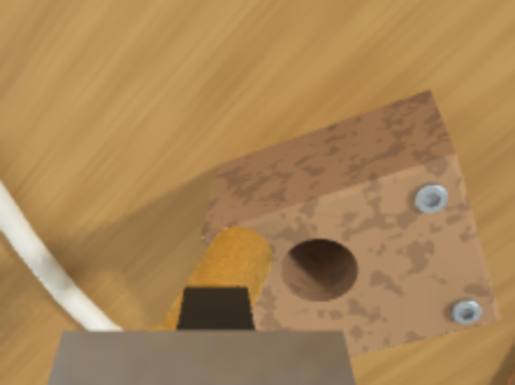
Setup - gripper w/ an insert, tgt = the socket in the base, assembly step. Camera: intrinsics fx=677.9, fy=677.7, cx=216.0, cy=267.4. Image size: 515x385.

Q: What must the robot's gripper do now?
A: Tilt the insert's tail end 10.8 degrees to the right, pivoting on its tip. Shift the insert 1.36 cm to the right and 0.57 cm further from the camera. Then push it straight in.

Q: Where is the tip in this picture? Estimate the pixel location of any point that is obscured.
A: [241, 254]

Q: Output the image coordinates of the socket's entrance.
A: [319, 271]

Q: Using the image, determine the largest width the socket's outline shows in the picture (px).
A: 77

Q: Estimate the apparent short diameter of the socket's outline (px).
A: 63

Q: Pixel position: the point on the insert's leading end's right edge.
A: [272, 260]

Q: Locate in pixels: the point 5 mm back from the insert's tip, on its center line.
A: [233, 270]

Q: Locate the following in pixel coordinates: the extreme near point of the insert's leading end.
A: [242, 226]

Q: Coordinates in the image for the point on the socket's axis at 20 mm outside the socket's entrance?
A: [320, 344]

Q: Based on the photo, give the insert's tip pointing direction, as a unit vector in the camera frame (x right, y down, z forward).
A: [0.30, -0.53, 0.79]

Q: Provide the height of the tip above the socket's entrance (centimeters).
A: 0.49

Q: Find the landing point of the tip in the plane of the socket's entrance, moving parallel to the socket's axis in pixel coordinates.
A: [243, 239]

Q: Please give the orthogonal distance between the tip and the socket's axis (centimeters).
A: 1.47

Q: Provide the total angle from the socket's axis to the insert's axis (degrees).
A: 10.9
